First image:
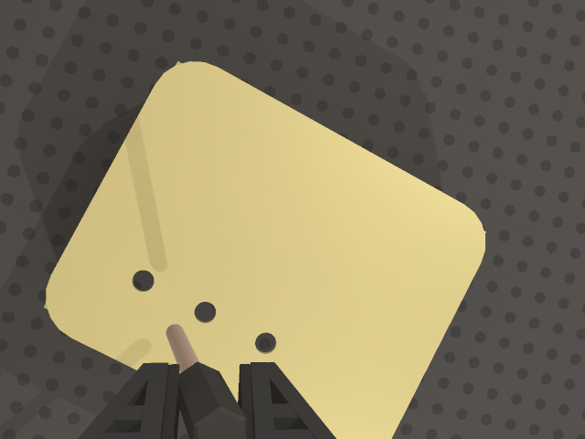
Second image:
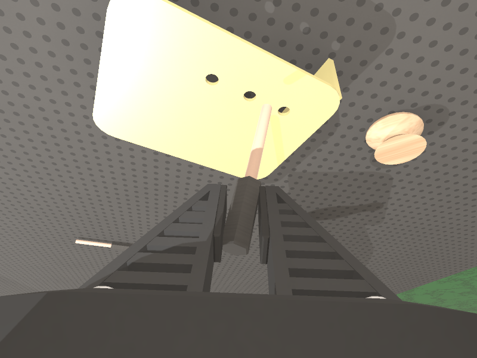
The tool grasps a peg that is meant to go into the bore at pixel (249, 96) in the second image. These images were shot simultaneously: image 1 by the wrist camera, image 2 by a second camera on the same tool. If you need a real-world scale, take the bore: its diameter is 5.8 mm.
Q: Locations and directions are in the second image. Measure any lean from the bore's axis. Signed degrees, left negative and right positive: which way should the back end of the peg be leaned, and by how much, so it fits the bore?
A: +9.4°
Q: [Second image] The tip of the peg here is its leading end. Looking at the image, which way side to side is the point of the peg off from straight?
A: Right
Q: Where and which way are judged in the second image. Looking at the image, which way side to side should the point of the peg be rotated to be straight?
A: Left
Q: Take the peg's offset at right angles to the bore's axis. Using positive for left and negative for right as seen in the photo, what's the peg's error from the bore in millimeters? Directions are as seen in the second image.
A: -7.6 mm
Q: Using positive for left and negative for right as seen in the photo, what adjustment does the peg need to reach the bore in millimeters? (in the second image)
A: +7.6 mm
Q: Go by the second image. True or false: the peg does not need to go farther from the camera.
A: False
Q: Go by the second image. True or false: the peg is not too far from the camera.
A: True
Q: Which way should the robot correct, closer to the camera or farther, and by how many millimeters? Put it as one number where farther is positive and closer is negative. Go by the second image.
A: +2.9 mm
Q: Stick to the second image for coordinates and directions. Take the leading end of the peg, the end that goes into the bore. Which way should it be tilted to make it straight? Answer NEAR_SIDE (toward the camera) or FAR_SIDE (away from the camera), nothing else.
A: NEAR_SIDE
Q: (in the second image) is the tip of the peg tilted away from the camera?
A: yes
